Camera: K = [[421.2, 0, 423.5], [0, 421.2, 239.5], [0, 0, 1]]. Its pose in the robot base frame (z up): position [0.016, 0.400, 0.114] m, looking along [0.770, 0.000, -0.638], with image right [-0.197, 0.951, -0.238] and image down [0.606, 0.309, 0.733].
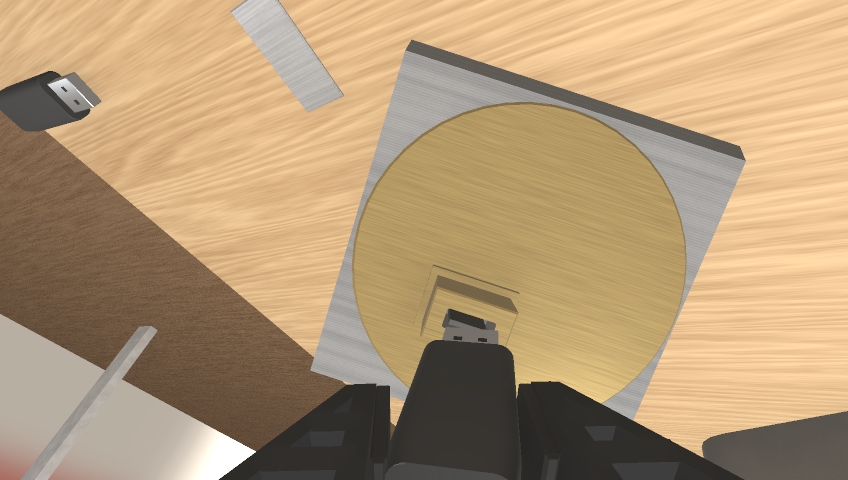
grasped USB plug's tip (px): (471, 337)
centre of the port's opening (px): (468, 325)
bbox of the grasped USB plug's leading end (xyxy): [445, 326, 498, 348]
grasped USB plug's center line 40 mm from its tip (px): (454, 461)
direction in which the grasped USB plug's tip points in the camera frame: [0.17, -0.21, 0.96]
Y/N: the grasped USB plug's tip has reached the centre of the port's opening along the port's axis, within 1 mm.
no
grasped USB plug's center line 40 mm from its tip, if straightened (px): (490, 447)
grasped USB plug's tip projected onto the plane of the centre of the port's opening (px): (469, 325)
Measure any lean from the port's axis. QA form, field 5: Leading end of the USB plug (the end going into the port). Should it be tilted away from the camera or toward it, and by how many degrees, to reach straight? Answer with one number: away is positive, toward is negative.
2.4°
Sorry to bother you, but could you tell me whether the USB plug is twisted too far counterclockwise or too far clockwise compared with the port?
Counterclockwise
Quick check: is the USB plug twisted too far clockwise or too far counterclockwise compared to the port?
counterclockwise
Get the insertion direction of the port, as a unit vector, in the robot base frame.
[0.67, 0.00, -0.75]
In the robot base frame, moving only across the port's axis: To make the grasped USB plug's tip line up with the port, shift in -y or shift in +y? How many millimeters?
0 mm
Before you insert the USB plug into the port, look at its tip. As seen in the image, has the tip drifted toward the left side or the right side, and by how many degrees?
The right side, 7.6 degrees
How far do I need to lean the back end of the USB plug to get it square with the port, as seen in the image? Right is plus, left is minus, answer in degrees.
7.6°
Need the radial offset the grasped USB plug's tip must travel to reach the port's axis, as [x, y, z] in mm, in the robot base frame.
[-0.1, -0.2, -0.1]
